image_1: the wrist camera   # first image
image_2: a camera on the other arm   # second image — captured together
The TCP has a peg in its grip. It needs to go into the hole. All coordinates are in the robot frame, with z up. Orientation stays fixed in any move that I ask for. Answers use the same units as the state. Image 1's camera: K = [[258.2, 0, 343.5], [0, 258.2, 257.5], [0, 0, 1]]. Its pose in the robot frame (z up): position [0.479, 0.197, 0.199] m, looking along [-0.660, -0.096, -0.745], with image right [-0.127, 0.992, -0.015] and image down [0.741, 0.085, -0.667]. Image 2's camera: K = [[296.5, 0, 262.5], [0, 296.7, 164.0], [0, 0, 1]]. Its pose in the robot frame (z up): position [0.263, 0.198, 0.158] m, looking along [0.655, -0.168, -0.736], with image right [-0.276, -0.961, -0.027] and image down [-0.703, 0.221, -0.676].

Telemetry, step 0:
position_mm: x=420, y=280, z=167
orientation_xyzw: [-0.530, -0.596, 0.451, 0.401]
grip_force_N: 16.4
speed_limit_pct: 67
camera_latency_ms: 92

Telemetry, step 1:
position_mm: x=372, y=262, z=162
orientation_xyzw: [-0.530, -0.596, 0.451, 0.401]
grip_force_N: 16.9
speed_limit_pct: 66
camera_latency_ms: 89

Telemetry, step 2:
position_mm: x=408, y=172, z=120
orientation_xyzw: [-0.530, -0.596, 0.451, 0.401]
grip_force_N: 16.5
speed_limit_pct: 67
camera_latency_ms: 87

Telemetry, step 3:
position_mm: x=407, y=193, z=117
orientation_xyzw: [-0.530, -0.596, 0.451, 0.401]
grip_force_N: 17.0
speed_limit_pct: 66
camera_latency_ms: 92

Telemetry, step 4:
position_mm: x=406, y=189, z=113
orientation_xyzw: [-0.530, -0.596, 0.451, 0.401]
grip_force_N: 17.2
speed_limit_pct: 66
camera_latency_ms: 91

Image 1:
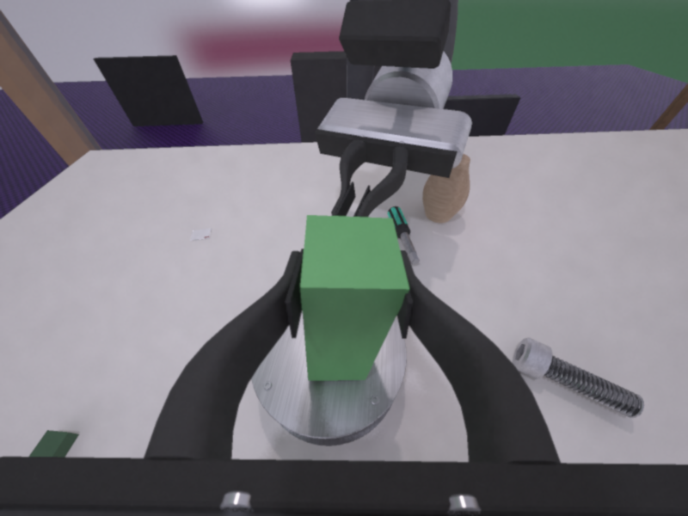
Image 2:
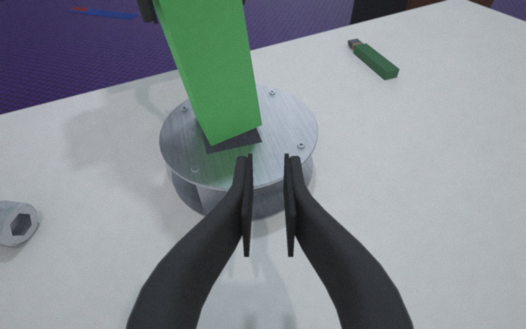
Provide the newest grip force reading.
17.2 N
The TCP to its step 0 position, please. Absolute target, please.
x=420, y=280, z=167
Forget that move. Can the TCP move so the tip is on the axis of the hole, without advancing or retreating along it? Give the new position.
x=399, y=189, z=113
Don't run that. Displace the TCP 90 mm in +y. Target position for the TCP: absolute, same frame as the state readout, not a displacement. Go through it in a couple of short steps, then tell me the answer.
Now at x=406, y=189, z=113
Move by x=0, y=90, z=0
x: 406 + 0 = 406
y: 189 + 90 = 279
z: 113 + 0 = 113
=> x=406, y=279, z=113
